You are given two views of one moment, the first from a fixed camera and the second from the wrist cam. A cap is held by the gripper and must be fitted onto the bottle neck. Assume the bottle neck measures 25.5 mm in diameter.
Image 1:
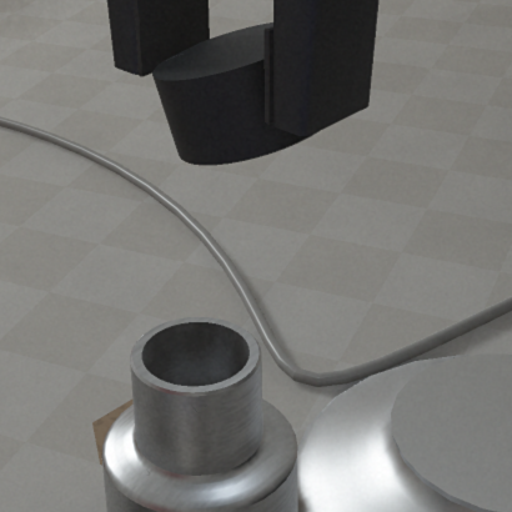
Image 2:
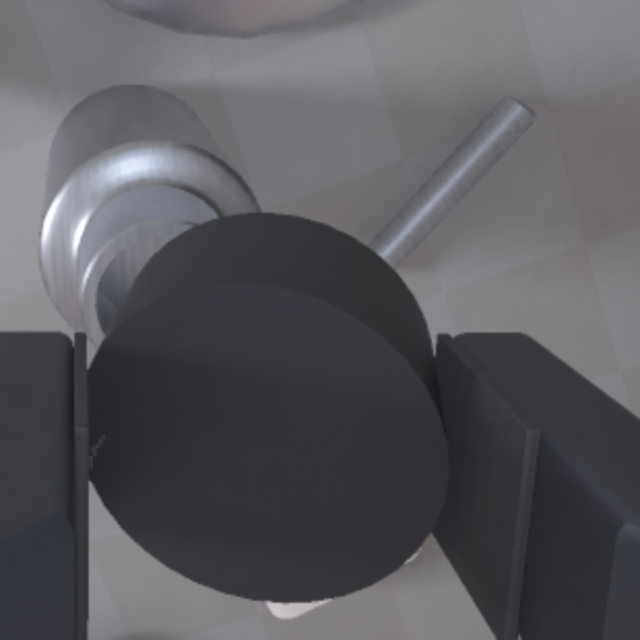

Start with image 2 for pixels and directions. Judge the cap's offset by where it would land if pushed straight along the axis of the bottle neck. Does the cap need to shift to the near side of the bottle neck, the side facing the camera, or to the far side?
far
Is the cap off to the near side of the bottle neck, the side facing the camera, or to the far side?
near
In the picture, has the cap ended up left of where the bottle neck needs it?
No
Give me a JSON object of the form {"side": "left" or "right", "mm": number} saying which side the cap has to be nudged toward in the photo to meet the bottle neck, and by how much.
{"side": "left", "mm": 9}
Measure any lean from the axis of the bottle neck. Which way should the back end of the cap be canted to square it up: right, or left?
It should be canted right.
